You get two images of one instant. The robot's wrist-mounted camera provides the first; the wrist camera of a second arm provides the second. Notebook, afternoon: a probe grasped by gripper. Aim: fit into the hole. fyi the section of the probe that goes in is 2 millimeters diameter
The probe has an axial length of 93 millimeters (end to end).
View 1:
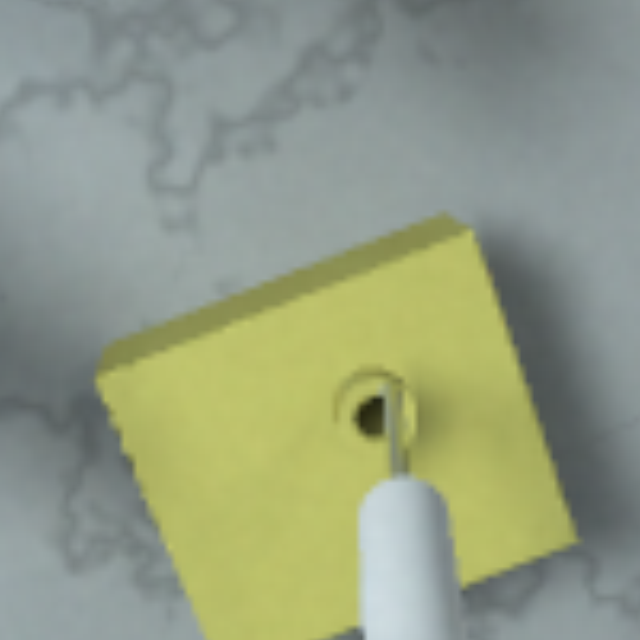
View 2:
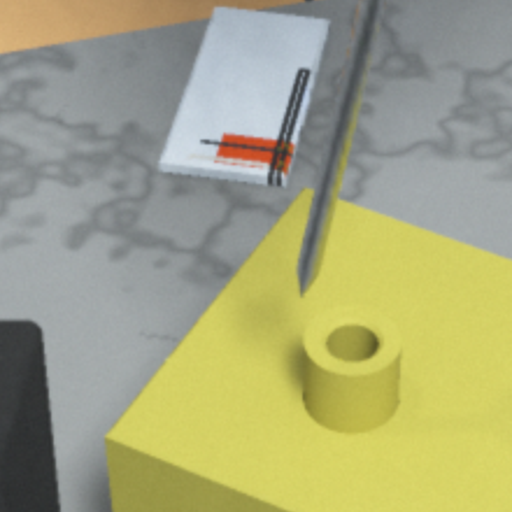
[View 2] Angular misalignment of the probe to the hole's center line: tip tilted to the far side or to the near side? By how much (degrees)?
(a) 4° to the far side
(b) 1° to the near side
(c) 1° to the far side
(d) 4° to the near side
d

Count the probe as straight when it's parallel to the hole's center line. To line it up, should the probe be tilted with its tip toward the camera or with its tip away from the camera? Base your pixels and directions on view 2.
Tilt it 4° with its tip away from the camera.

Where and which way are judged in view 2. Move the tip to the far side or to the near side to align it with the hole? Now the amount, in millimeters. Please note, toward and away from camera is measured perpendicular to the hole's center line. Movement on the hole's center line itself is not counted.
3.6 mm to the far side

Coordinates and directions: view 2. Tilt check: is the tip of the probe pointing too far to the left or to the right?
left

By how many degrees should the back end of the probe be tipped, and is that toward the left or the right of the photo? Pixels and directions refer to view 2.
10°, toward the left.
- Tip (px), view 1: (390, 380)
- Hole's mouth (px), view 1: (377, 418)
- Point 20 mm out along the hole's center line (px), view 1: (397, 456)
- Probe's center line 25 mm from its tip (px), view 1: (399, 470)
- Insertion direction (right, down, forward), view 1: [-0.10, -0.34, 0.93]
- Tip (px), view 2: (301, 296)
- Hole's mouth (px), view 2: (352, 339)
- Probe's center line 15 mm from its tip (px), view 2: (334, 157)
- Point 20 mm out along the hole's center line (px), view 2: (357, 171)
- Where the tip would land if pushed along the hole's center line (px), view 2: (301, 367)
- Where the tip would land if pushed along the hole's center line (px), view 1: (382, 366)
